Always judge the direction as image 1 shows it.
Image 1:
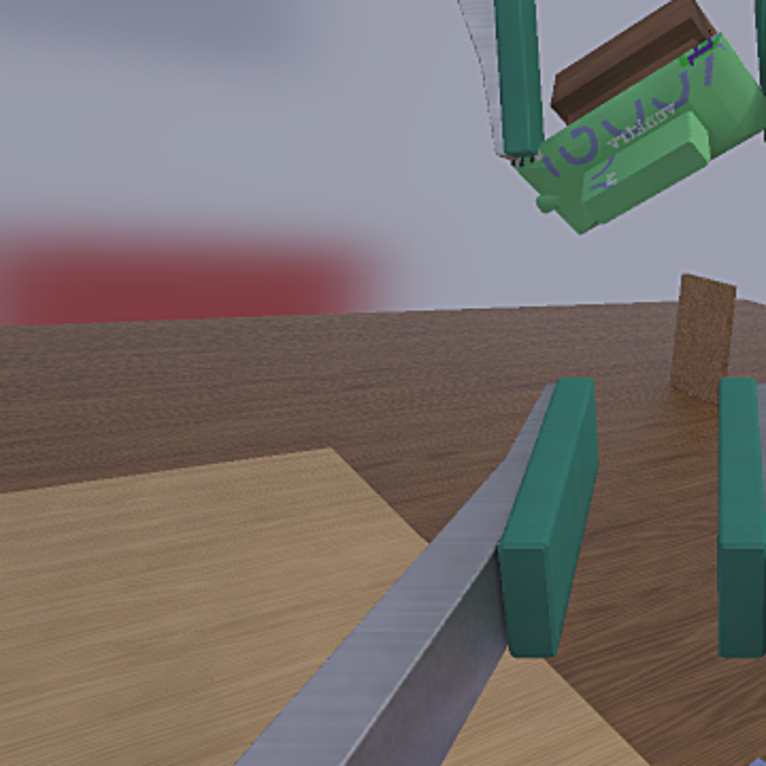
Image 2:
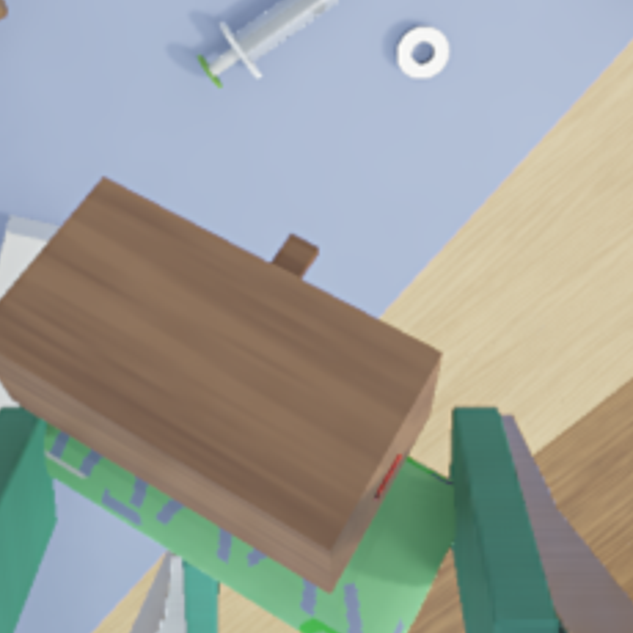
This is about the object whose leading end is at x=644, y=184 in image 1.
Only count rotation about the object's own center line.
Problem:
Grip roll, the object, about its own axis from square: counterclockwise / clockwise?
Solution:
Counterclockwise
